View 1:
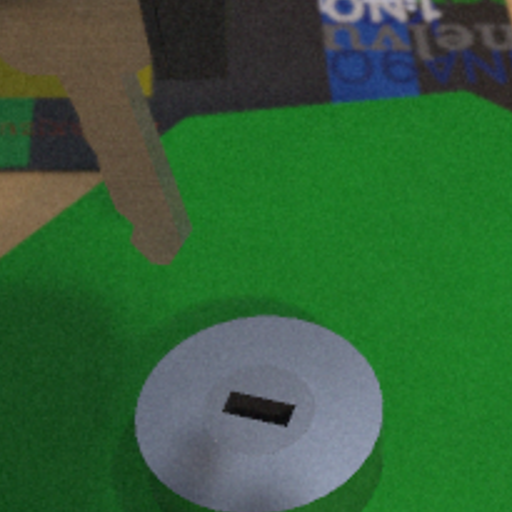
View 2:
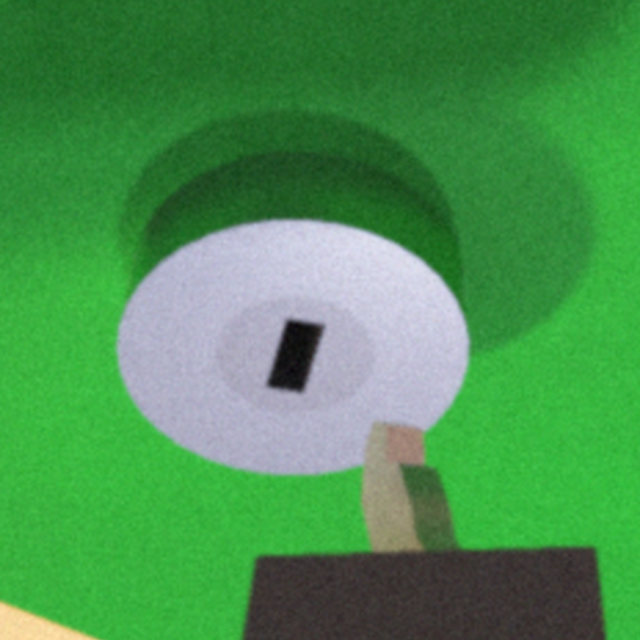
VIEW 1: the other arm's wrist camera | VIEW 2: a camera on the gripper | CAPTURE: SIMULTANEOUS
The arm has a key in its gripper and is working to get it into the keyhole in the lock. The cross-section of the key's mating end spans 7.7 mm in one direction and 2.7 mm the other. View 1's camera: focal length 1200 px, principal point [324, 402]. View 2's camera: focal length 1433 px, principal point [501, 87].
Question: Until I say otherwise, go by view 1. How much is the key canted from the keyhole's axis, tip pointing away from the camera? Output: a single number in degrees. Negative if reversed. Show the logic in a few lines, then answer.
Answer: Tip at [165, 256]
30 mm back along its center line: [70, 10]
If it were straight, that would be at [117, 31]
The difference has a component of 35.2 px farther from the camera
At about 6.12 px/mm, that's 35.2 / 6.12 = 5.8 mm
Its tail end leans asin(5.8 / 30) = 11° that way, so its tip points closer to the camera
Final answer: -11
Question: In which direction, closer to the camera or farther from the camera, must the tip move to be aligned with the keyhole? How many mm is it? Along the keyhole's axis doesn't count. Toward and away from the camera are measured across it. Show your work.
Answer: View 1: tip at [165, 256], keyhole at [258, 409]
View 2: tip at [387, 435], keyhole at [295, 356]
Let g be the gap along the axis, d the offset away from view 1's camera, and s the offset to the right in view 1
s ≈ -7.5 mm
In view 1 it looks 18.7 mm out along the axis: 0.61 g + 0.79 d + 0.03 s = 18.7
In view 2 it looks 5.4 mm out along the axis: 0.7 g - 0.22 d + 0.68 s = 5.4
Solving: g = 18.1 mm, d = 10.0 mm
Final answer: closer, 10.0 mm
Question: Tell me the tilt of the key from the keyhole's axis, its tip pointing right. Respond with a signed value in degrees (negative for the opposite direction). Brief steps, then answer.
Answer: Tip at [165, 256]
30 mm back along its center line: [70, 10]
If it were straight, that would be at [117, 31]
The difference has a component of 44.8 px left
At about 10.56 px/mm, that's 44.8 / 10.56 = 4.2 mm
Its tail end leans asin(4.2 / 30) = 8° that way, so its tip points right
Final answer: 8
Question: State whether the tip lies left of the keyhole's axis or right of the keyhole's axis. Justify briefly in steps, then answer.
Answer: Tip at [165, 256], keyhole at [258, 409]
Gap along the axis ≈ 18.3 mm
Pushed straight in, it lands at [187, 359]
Its miss has a component of 61.0 px left
Scale that way ≈ 8.13 px/mm
Offset = 61.0 / 8.13 = 7.5 mm
Final answer: left
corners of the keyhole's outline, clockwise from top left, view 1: [231, 391], [296, 405], [287, 427], [221, 412]
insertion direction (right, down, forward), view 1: [0.05, 0.61, 0.79]
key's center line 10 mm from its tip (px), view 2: [412, 525]
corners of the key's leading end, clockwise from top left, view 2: [373, 419], [409, 424], [400, 450], [365, 446]
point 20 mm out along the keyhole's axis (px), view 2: [284, 545]
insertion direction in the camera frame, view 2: [-0.08, -0.55, 0.83]
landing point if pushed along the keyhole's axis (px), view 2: [384, 270]
